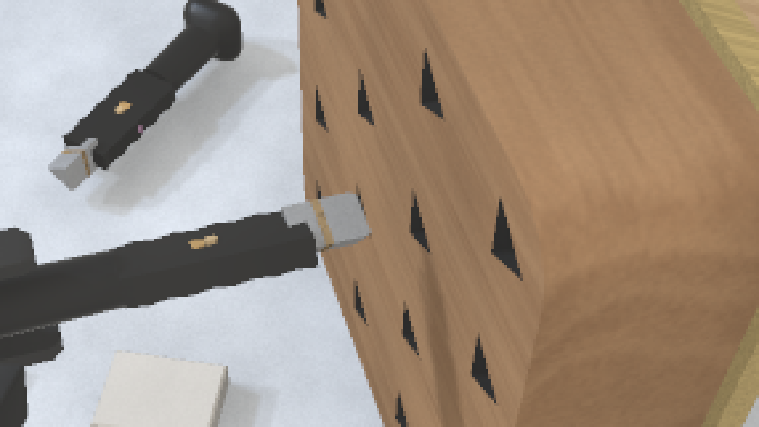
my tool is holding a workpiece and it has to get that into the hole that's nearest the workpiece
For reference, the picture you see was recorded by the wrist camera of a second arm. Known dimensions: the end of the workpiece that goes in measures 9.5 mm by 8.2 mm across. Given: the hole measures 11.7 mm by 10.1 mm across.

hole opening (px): [418, 225]
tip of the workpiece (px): [363, 222]
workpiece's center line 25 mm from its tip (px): [216, 255]
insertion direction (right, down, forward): [0.97, -0.23, 0.11]
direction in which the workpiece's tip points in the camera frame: [0.97, -0.23, 0.11]
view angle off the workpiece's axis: 78°
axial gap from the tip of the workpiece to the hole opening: 10 mm
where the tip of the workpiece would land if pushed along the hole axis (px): [419, 209]
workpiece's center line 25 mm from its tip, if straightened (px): [216, 255]
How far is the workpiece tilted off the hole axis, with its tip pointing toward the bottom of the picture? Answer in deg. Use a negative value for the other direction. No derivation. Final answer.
0
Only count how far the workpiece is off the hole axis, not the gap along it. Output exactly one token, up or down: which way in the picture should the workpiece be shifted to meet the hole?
down
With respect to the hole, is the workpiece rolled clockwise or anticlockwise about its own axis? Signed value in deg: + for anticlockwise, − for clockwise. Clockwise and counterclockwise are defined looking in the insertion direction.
27
